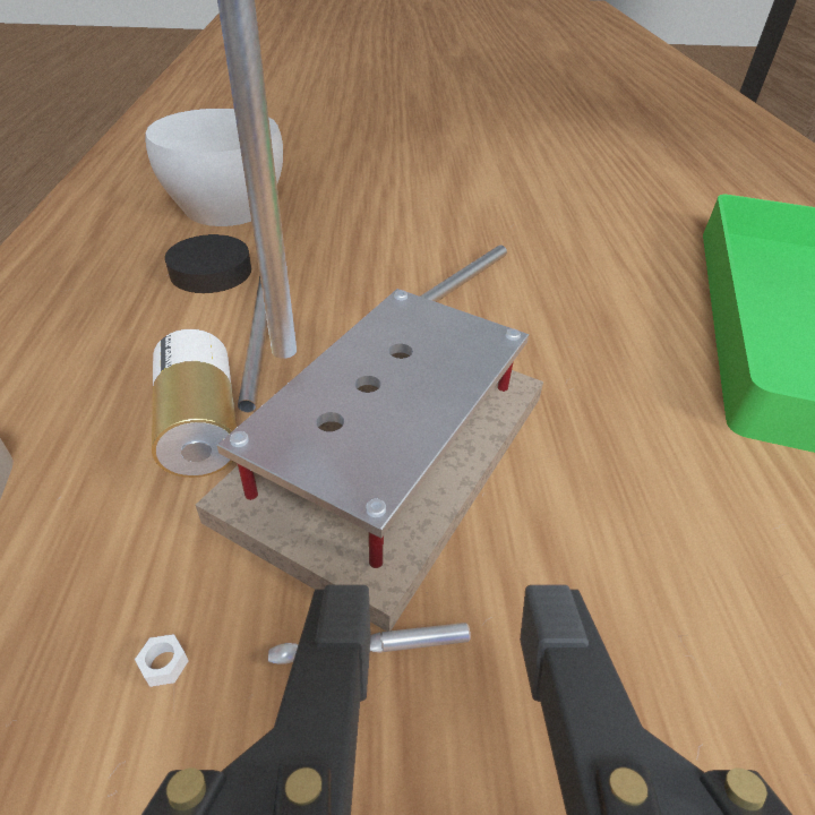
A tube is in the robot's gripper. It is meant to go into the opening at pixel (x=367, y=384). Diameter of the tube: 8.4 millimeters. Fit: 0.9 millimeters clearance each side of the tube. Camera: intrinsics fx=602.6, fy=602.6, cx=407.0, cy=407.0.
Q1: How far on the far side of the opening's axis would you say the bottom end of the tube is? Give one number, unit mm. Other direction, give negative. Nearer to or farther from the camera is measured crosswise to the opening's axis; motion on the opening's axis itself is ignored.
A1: -11.0

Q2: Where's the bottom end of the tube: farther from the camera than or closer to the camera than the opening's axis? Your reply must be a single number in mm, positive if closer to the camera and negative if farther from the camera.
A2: 11.0

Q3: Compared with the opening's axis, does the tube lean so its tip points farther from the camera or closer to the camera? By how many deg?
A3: closer, 0.9°
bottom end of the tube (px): (284, 350)
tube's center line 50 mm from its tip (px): (264, 209)
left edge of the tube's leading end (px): (271, 351)
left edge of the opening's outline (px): (354, 384)
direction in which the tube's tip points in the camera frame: [-0.03, 0.74, 0.67]
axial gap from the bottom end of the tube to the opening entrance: 26.9 mm
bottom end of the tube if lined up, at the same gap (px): (367, 327)
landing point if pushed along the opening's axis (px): (291, 408)
